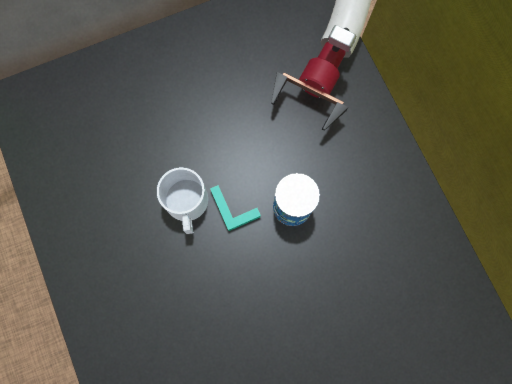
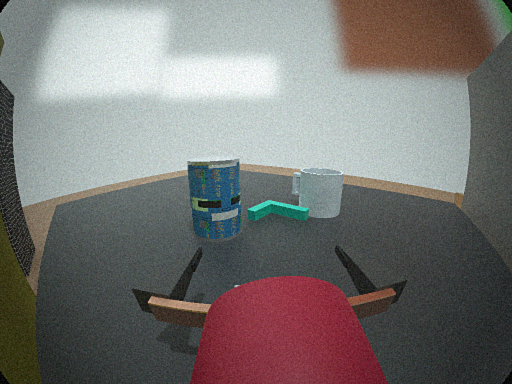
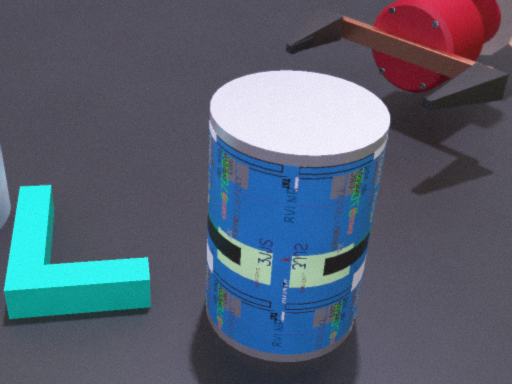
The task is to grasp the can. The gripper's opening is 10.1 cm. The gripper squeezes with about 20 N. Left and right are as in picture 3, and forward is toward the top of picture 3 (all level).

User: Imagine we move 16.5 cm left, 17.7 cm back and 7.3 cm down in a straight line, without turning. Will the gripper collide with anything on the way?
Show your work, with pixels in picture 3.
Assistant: Path of the gripper's tip: (353, 74) to (34, 353)
Height above the table: 5.6 cm to -1.8 cm
After 7.9 cm, the body of the gripper hits the table at (348, 145).
Answer: Yes
